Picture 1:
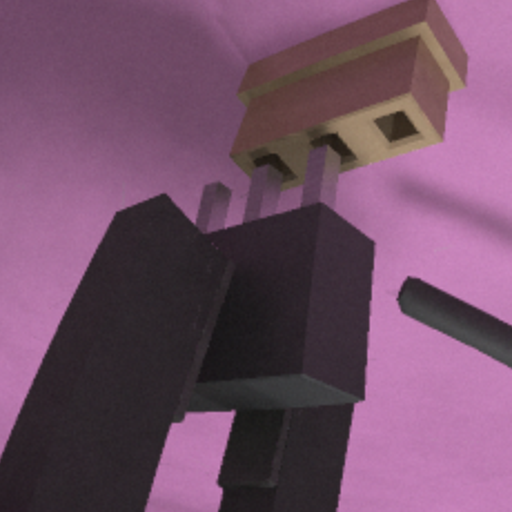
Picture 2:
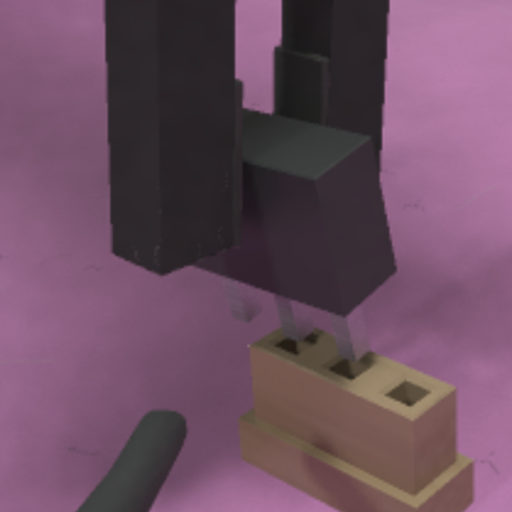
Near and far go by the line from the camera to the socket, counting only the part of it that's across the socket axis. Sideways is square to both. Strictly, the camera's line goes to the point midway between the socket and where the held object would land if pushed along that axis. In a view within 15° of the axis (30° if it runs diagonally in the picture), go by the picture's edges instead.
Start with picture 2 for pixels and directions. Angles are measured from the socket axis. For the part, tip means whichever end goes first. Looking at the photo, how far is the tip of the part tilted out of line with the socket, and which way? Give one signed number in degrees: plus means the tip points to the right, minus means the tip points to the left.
8°
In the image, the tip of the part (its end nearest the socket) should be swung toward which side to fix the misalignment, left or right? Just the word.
left
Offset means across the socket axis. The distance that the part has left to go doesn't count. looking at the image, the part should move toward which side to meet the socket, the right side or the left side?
the right side
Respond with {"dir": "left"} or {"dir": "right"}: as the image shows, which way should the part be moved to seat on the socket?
{"dir": "right"}
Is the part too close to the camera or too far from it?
Too far
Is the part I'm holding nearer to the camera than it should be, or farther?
It's farther than it should be.
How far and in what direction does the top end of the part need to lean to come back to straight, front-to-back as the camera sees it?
5° away from the camera
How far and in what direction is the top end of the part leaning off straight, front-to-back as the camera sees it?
5° toward the camera
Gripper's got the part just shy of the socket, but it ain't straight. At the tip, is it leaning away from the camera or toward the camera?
Away
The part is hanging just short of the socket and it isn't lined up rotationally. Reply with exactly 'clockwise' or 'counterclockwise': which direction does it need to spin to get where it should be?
clockwise
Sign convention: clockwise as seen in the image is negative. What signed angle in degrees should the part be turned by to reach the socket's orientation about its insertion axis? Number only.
-2
